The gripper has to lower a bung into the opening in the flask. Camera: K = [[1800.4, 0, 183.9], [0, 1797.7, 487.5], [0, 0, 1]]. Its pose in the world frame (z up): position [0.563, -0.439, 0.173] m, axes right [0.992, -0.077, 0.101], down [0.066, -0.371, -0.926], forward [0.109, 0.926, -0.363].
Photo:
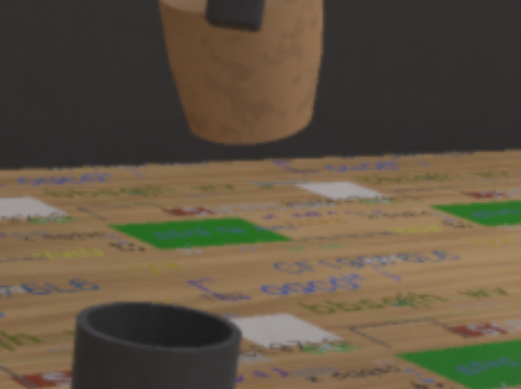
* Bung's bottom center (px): [249, 119]
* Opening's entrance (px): [159, 325]
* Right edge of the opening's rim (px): [232, 333]
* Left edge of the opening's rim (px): [85, 317]
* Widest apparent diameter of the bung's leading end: 123 px
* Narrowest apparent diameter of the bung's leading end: 48 px
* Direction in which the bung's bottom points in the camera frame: [0.09, 0.83, 0.56]
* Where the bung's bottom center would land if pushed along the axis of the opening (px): [225, 329]
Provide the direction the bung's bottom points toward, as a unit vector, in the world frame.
[0.20, 0.20, -0.96]
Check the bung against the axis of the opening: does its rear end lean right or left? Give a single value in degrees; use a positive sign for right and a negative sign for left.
-10
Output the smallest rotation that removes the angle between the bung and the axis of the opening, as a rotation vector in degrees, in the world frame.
[-12, 12, 0]
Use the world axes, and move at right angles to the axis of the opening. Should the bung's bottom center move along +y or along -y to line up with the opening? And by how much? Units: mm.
0.6 mm -y
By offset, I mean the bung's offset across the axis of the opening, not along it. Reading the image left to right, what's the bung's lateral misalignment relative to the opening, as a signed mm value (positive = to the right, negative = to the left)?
+11.4 mm
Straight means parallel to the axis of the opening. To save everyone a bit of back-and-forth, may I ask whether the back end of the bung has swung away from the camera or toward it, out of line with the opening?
Toward
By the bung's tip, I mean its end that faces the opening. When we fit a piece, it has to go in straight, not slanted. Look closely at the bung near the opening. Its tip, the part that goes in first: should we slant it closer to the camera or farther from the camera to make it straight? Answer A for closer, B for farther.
A
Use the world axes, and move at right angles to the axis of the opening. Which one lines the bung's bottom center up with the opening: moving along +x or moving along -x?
-x
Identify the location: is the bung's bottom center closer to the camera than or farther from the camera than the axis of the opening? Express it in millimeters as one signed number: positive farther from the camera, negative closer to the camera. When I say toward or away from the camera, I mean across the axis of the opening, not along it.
1.9
